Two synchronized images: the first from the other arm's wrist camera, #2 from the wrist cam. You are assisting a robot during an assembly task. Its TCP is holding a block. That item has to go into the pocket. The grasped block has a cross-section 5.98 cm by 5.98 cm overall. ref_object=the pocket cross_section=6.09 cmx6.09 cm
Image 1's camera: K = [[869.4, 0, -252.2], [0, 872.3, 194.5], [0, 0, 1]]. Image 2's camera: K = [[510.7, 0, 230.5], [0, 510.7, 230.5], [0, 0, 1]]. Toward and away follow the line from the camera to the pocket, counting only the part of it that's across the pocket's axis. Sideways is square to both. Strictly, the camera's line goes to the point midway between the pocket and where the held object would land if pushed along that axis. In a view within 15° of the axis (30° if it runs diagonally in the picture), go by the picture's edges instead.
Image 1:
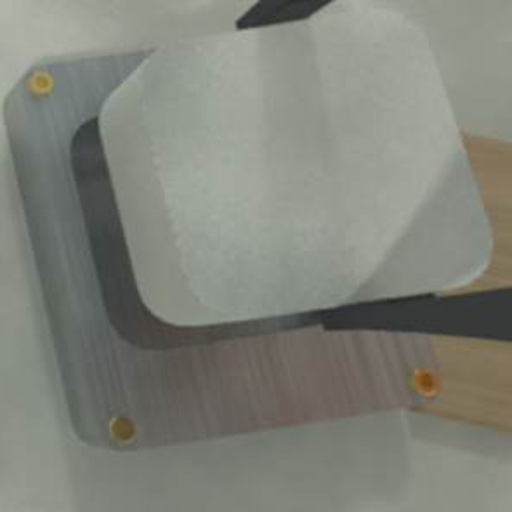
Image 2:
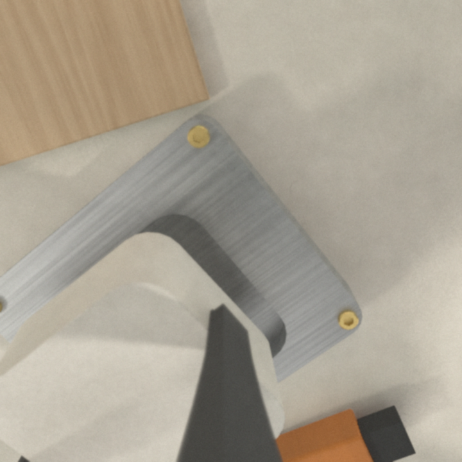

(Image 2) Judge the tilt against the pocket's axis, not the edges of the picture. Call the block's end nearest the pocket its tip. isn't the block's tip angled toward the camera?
yes
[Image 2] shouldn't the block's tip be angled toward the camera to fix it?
no
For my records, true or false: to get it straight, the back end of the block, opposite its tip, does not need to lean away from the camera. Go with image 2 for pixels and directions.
True
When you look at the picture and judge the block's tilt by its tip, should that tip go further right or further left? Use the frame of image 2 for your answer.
The tip should go further right.
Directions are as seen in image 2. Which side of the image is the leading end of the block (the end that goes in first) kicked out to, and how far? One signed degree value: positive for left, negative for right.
6°
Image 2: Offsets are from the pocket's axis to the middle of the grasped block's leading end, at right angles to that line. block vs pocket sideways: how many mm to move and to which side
5.2 mm, right
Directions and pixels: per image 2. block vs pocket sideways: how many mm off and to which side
5.2 mm, left
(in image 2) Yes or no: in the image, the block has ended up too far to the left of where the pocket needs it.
Yes
